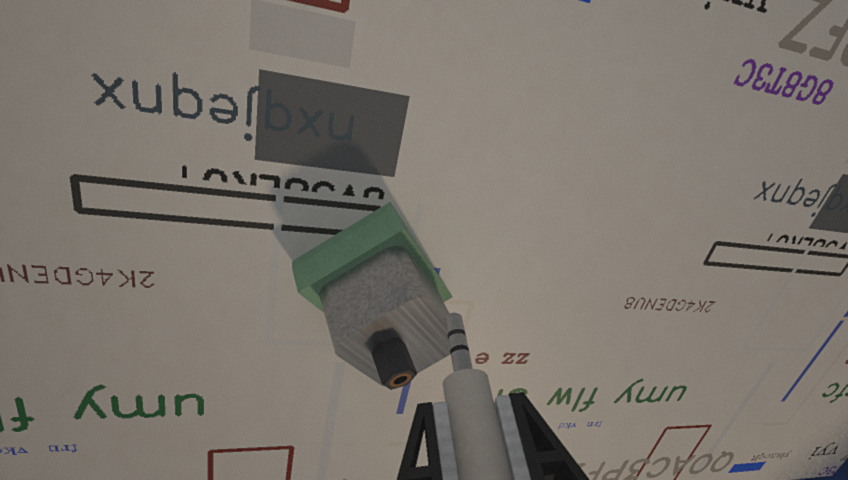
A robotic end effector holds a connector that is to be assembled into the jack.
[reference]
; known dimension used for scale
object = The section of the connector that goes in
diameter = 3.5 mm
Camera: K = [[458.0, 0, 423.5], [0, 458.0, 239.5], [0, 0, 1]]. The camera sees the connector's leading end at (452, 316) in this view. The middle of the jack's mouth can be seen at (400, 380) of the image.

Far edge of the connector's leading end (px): (453, 319)

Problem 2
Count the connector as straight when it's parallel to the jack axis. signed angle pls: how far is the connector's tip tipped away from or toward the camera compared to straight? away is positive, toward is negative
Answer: +5°

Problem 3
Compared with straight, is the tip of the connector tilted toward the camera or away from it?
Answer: The tip is tilted 5° away from the camera.

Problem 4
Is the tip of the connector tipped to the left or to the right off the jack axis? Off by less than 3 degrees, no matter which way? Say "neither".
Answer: Right
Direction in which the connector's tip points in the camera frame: [-0.11, -0.69, 0.71]
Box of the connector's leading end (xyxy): [446, 312, 459, 320]
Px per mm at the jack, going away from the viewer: 1.8
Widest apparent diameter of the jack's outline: 15 px
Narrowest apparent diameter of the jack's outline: 7 px

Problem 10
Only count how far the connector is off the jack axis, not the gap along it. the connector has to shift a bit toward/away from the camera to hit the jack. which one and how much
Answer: away, 31.0 mm

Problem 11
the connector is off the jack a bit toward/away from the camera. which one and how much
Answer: toward, 31.0 mm
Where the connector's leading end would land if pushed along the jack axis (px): (438, 287)
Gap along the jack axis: 7.6 mm
